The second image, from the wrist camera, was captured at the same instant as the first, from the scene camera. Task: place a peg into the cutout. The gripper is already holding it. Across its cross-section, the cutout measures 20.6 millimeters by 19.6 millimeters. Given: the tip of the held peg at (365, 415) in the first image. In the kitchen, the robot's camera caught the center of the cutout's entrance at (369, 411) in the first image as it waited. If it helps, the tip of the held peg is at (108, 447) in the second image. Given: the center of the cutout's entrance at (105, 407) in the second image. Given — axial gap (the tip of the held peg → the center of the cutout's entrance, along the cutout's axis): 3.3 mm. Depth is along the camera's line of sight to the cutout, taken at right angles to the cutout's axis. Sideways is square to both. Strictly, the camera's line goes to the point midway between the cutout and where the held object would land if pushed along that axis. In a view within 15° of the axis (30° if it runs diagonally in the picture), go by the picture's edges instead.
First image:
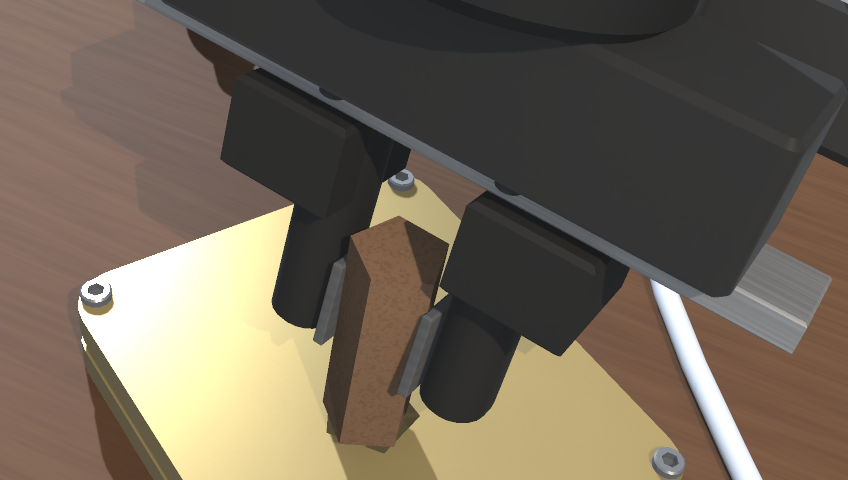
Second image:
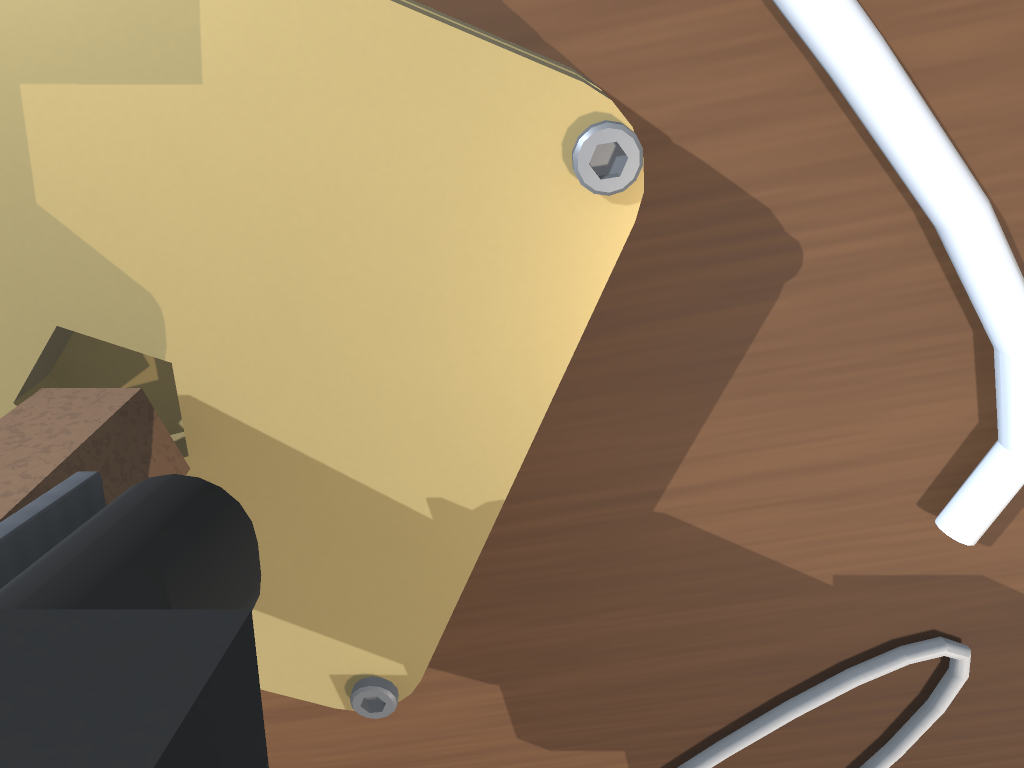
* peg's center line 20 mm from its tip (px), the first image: (379, 351)
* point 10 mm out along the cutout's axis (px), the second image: (59, 453)
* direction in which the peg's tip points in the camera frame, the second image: [0.00, -0.43, 0.90]
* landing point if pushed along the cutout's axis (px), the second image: (121, 432)
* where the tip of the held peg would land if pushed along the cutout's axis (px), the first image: (364, 424)
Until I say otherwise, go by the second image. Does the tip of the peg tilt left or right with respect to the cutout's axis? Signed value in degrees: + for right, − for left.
+1.5
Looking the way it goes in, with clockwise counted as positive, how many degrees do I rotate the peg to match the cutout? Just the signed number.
+21.1
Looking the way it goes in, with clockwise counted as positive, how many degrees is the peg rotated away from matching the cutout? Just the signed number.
-21.1
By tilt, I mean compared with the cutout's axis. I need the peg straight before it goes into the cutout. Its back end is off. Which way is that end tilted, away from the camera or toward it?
Toward the camera.
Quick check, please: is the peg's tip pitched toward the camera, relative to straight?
No
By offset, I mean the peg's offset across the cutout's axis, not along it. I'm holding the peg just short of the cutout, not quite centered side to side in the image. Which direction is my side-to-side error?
Rightward.
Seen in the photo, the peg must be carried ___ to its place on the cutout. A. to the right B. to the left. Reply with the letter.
B
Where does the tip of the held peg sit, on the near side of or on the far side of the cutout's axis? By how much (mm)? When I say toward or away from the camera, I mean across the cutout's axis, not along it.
1.6 mm to the far side
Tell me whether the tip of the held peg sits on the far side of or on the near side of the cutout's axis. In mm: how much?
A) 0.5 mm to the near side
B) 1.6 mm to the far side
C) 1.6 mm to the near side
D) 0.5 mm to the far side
B
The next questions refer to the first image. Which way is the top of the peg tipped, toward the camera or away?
away
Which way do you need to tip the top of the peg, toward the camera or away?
toward
